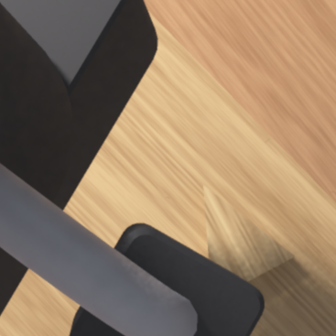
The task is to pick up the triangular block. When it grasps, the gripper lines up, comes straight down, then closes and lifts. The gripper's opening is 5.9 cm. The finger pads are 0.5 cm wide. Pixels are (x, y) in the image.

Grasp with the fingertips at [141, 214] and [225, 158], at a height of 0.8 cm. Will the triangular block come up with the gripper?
No.
